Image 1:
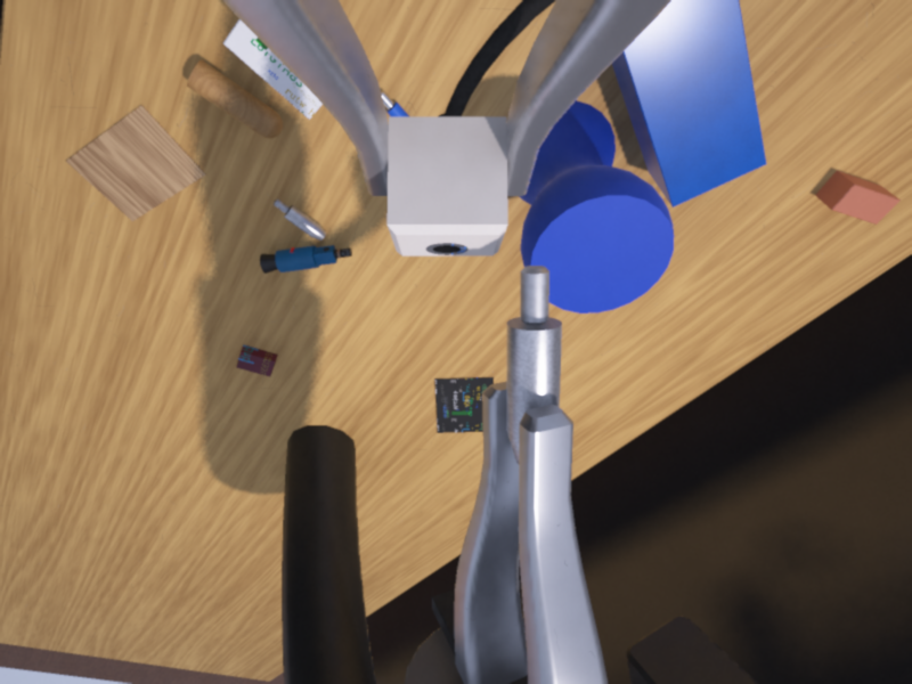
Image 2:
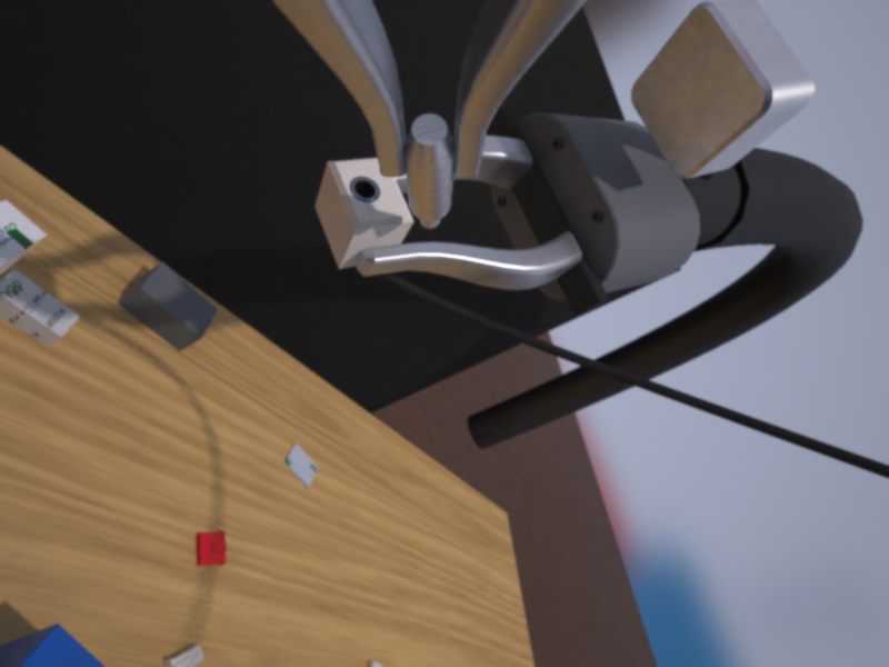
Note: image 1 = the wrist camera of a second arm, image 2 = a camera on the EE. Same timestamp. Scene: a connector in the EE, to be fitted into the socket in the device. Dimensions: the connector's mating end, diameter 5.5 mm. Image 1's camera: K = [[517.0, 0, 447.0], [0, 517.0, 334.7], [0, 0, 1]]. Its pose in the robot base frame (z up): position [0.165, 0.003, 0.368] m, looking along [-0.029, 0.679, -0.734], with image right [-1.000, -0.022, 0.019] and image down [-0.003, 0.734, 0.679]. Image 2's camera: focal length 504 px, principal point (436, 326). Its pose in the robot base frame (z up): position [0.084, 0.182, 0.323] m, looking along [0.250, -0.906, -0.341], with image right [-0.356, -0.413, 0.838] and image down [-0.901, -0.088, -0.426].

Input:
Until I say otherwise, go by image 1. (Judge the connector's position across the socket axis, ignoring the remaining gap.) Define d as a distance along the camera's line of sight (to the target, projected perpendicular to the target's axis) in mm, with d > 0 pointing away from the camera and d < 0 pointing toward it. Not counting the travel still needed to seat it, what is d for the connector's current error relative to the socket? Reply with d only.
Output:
-10
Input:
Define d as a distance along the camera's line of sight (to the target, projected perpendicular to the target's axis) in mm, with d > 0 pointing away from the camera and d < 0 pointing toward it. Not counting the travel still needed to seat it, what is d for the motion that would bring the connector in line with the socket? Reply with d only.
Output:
10
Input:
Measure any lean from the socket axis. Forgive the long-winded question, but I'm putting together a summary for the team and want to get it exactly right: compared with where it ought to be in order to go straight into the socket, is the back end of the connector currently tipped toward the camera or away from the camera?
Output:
Away
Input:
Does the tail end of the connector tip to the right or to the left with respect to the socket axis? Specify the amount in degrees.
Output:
0°
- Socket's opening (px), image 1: (446, 249)
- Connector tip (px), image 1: (535, 267)
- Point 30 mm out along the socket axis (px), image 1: (446, 390)
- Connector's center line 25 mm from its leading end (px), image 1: (533, 389)
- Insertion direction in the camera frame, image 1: [0.00, -0.99, 0.12]
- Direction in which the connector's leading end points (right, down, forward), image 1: [-0.03, -0.96, -0.29]
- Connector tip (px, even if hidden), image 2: (429, 220)
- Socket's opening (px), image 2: (365, 189)
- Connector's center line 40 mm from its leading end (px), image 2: (429, 133)
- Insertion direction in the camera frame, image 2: [-0.37, 0.38, 0.85]
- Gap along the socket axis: 7 mm
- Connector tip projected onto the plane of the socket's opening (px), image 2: (421, 233)
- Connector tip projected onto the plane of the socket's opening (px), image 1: (534, 232)
